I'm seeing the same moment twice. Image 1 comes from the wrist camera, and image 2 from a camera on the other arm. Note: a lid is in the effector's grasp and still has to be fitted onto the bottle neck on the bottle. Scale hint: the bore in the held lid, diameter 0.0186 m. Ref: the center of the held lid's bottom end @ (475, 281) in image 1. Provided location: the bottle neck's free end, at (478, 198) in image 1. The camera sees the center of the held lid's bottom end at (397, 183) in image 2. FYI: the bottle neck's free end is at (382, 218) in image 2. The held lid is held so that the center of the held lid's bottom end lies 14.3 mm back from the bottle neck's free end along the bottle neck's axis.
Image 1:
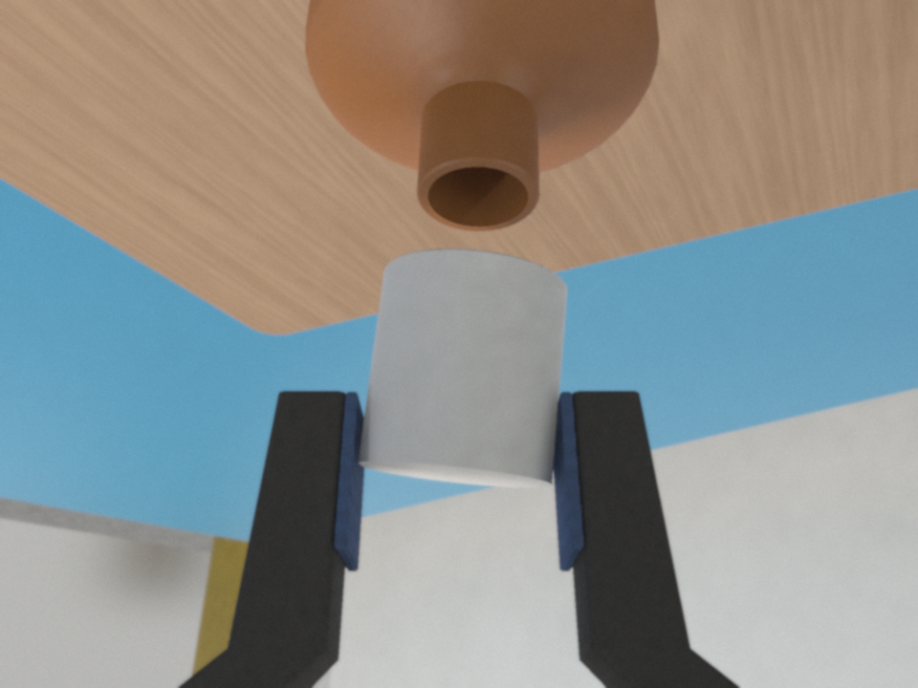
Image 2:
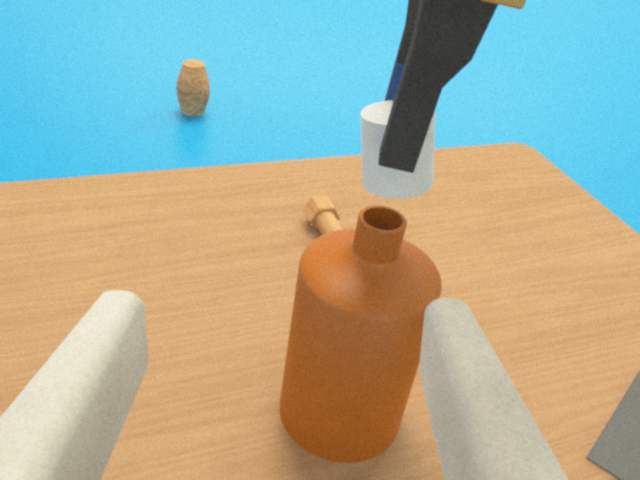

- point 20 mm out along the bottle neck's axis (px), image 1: (475, 330)
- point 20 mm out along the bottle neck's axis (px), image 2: (394, 167)
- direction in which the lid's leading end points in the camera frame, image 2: [0.05, 0.86, 0.50]
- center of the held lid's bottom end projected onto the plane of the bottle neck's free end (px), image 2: (389, 219)
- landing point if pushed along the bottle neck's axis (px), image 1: (477, 188)
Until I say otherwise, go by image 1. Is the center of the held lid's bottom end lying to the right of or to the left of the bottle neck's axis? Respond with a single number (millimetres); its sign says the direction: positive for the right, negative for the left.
-0.1
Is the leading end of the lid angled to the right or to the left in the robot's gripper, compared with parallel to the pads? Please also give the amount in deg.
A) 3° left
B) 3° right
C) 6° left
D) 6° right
D
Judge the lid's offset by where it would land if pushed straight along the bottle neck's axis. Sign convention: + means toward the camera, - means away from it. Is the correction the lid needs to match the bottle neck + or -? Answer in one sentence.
The correction is -.
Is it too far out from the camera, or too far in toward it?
Too far in toward the camera, 2.2 mm.
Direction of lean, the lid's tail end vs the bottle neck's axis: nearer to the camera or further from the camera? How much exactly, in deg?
further, 11°
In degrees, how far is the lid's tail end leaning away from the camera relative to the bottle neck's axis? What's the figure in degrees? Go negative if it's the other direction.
11
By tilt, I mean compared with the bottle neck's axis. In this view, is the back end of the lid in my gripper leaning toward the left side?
Yes
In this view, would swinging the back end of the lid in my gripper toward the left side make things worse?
Yes
